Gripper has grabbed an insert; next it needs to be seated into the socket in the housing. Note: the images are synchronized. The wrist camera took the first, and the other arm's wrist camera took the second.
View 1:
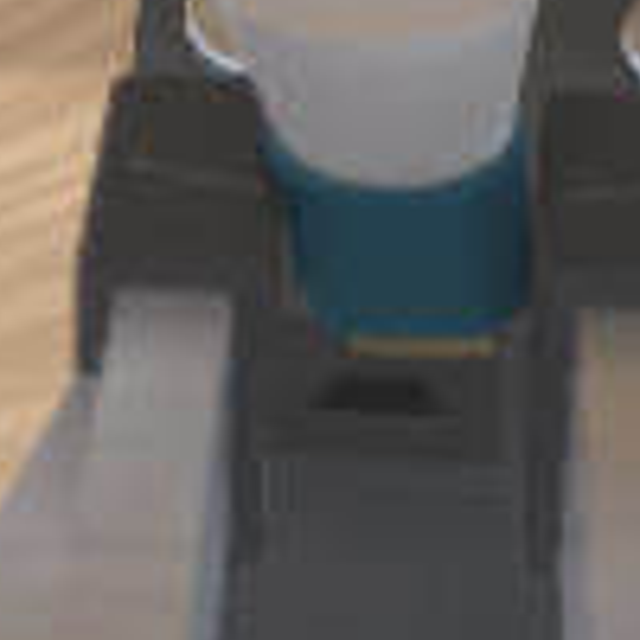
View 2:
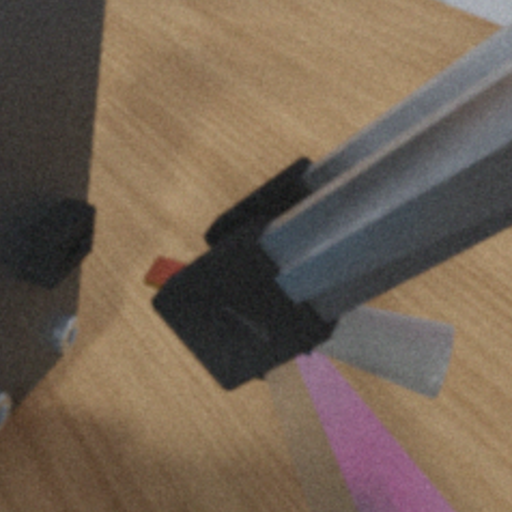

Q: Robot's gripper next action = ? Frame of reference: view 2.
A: Swing the insert's back end 5 degrees nearer to the camera, pivoting on its tip. Move the insert 2.3 mm further from the camera. Then push it straight in.
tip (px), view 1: x=425, y=338
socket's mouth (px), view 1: x=377, y=393
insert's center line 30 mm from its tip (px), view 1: x=379, y=17
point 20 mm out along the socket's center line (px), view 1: x=381, y=235
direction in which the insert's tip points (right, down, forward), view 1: [0.09, 0.38, 0.92]
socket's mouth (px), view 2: x=76, y=247
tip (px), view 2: x=149, y=271
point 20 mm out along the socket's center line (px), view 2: x=222, y=293
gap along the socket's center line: 11.1 mm
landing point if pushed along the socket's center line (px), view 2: x=70, y=246
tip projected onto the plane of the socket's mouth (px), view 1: x=420, y=420
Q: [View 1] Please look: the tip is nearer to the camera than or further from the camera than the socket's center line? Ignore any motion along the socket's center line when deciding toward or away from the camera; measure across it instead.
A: nearer
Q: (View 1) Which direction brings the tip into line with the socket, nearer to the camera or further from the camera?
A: further
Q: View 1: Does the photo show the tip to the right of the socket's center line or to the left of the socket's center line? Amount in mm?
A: right, 2.0 mm
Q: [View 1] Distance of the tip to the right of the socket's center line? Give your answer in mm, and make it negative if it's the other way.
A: 2.0
